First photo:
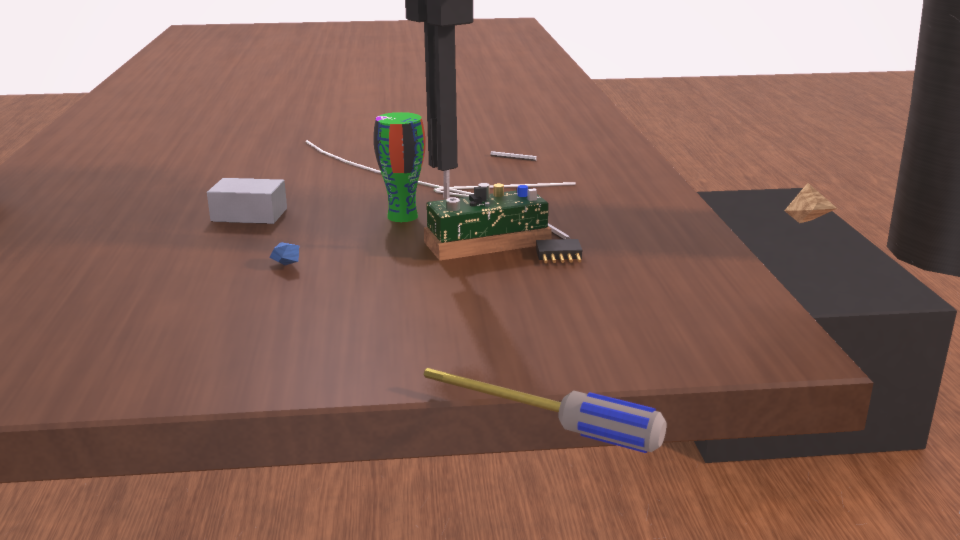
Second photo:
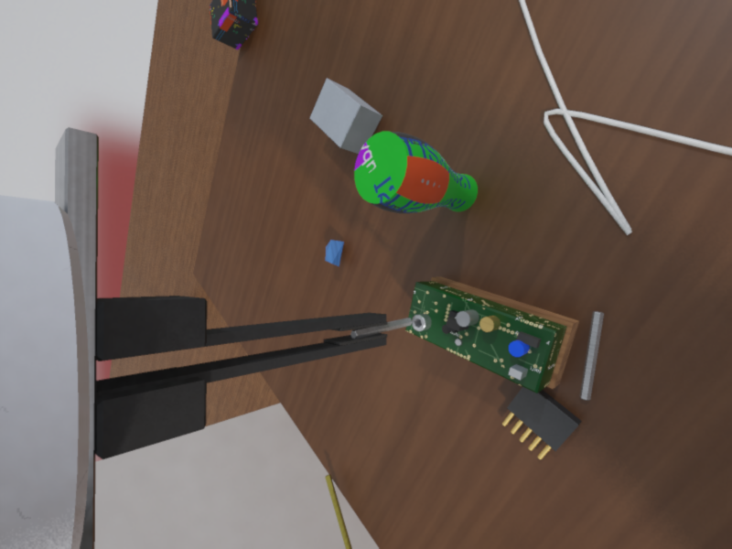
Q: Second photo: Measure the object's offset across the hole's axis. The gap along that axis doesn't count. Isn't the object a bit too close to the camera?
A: No
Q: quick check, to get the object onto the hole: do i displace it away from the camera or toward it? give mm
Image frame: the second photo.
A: toward the camera, 4 mm
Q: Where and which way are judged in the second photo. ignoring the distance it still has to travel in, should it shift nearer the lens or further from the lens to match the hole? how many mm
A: nearer the lens, 4 mm
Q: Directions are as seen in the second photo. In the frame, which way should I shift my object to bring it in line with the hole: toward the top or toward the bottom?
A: bottom
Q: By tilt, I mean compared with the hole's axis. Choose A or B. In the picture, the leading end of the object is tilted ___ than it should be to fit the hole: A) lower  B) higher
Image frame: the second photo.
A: B
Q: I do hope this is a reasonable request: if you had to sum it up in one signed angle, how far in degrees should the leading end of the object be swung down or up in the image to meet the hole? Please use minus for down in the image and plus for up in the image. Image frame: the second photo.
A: -2°
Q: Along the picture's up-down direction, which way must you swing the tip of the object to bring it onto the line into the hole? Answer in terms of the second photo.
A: Downward
